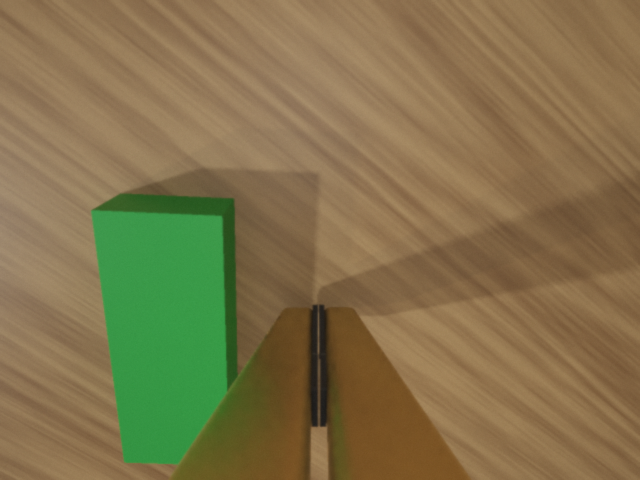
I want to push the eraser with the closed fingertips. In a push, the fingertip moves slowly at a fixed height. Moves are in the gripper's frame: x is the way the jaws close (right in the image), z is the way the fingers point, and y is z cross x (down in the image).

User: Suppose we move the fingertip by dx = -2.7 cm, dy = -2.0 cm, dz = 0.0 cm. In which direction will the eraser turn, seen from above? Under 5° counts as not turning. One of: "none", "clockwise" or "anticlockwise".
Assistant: anticlockwise

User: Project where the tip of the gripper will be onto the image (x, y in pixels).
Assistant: (187, 236)

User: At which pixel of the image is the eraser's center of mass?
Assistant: (177, 335)

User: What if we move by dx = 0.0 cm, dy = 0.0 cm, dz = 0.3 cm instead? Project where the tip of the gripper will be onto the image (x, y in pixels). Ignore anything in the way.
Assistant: (318, 312)

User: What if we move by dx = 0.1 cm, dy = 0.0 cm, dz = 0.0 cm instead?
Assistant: (325, 319)
